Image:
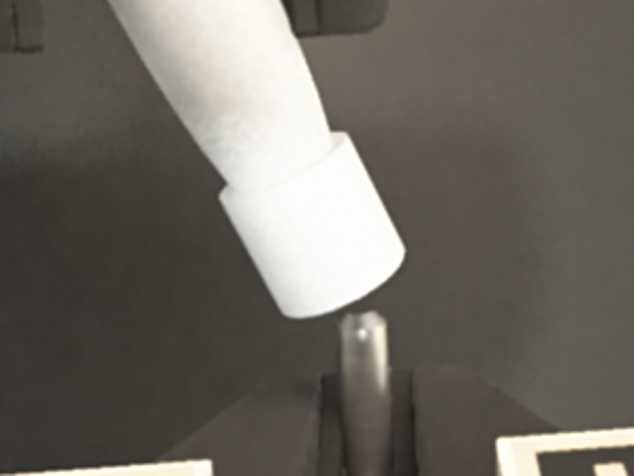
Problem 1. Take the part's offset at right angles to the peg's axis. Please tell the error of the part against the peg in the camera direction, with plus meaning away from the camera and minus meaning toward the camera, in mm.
-3.8 mm
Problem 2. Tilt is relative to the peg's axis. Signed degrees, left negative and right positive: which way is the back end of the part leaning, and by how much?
-22°
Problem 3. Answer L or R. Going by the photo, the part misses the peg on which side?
L
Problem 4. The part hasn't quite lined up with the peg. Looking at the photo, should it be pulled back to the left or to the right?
It should be pulled back to the right.
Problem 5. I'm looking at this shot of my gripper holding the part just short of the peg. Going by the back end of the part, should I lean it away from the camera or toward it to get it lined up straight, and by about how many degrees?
Away from the camera, 7°
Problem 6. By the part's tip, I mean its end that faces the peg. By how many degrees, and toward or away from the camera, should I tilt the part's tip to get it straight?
7 degrees, toward the camera.
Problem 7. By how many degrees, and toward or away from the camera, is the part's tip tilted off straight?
7 degrees, away from the camera.
